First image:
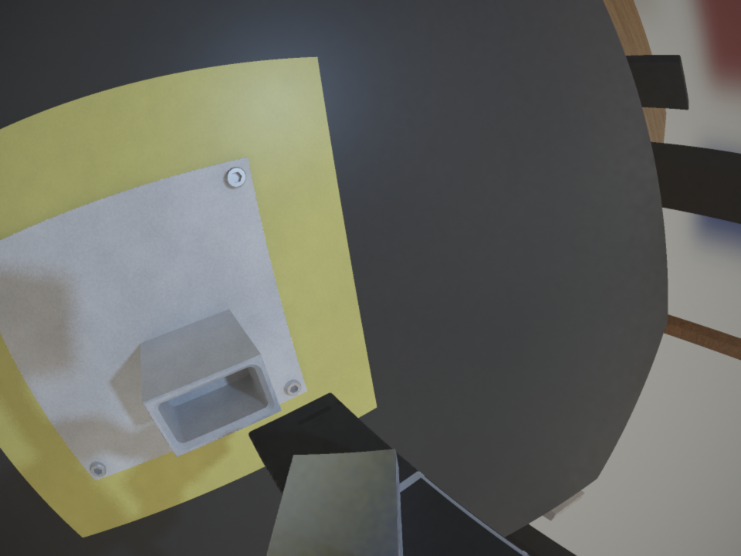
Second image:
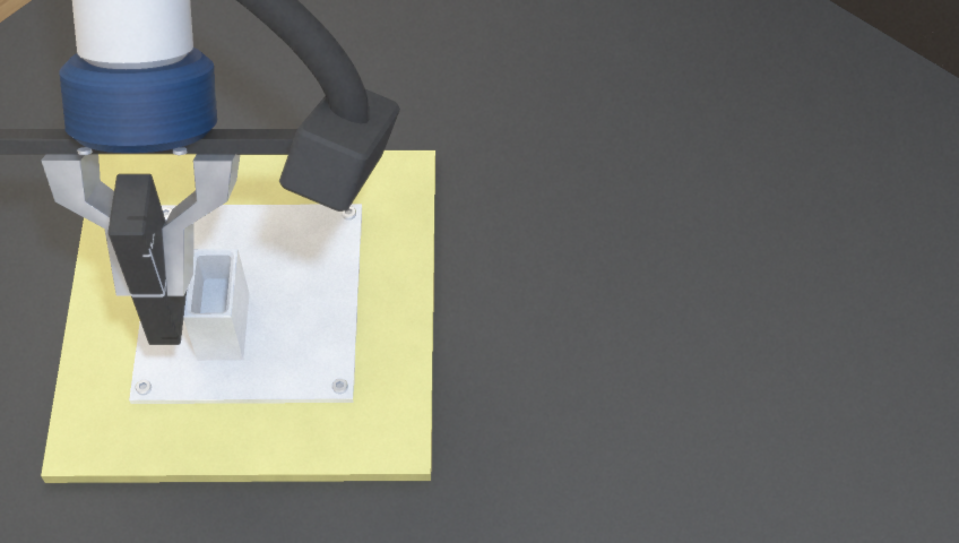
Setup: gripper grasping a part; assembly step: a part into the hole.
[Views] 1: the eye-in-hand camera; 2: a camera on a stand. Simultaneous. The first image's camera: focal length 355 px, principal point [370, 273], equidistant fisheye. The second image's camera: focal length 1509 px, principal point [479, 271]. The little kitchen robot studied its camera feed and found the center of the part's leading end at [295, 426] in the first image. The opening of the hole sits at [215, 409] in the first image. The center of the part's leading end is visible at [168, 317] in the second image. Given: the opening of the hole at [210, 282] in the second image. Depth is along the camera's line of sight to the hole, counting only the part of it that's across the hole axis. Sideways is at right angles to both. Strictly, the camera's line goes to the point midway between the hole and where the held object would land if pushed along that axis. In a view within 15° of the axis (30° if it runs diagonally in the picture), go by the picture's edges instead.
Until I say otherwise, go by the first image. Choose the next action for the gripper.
Shift the part 16.9 mm to the left and 16.3 mm toward the viewer. Then guide it straight in.
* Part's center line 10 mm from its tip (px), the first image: [311, 446]
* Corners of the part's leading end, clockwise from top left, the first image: [250, 431], [328, 393], [336, 420], [263, 458]
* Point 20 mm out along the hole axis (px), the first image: [237, 459]
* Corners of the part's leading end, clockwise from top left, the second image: [157, 290], [185, 290], [179, 344], [150, 344]
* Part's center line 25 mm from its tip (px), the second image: [157, 284]
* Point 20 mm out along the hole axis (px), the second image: [202, 255]
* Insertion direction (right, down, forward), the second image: [0.01, 0.54, 0.84]
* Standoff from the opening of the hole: 2.4 mm
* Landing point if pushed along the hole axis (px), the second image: [169, 320]
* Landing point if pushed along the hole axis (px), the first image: [292, 421]
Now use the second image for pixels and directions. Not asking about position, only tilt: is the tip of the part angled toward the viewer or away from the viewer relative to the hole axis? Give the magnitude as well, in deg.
1° away
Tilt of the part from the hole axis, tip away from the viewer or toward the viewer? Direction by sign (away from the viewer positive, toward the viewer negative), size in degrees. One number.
+1
